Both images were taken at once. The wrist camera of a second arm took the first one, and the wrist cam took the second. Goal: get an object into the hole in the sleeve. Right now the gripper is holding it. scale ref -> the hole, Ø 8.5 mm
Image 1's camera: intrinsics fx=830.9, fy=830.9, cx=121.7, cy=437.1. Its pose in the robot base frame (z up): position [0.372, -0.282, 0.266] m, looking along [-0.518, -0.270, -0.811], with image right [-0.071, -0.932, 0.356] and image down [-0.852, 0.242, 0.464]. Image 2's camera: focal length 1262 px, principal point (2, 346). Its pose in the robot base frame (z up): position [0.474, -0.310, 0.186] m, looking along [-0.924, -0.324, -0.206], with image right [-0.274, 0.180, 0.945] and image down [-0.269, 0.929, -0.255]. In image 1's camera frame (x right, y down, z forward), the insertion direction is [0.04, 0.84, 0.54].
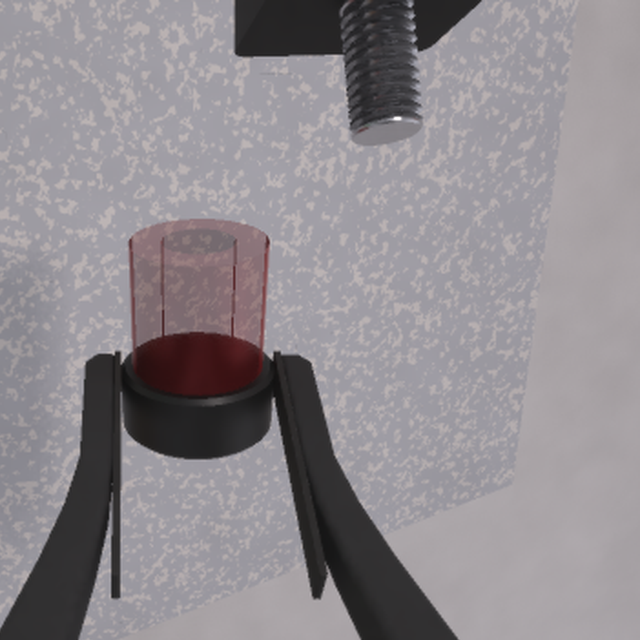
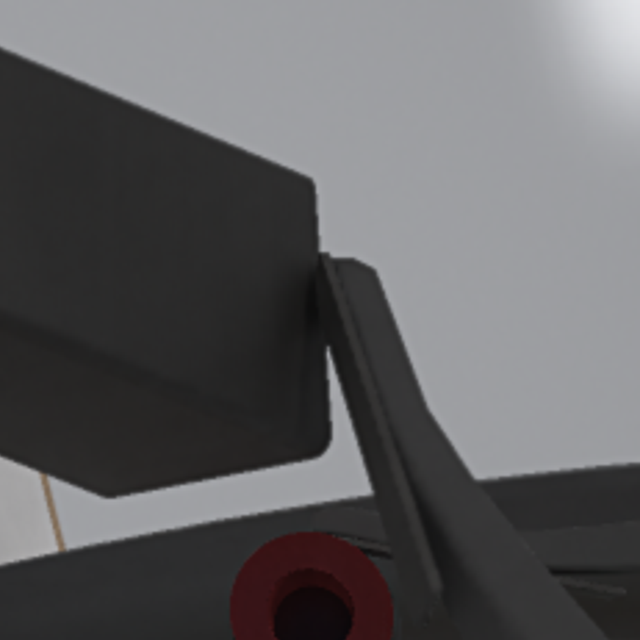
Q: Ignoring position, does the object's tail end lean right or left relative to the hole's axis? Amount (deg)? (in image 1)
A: Left, 9°

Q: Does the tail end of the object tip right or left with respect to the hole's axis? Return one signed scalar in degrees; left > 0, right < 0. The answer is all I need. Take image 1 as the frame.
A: +9

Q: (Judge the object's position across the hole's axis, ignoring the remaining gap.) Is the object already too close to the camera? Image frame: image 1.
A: No

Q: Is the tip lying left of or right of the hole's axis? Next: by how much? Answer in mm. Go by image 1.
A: Right, 20 mm

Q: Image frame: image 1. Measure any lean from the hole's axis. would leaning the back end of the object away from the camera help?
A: no

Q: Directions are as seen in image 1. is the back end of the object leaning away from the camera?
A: yes
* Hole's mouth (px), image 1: (198, 241)
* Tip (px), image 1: (386, 134)
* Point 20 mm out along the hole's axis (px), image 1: (200, 48)
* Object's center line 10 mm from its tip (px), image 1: (378, 43)
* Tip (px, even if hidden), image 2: (293, 379)
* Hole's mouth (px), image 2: (310, 611)
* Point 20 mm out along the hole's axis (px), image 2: (304, 587)
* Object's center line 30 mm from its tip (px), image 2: (85, 294)
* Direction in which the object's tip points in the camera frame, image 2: [0.72, 0.25, 0.65]
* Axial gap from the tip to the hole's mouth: 10 mm
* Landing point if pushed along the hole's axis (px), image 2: (296, 405)
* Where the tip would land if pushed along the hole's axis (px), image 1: (375, 223)
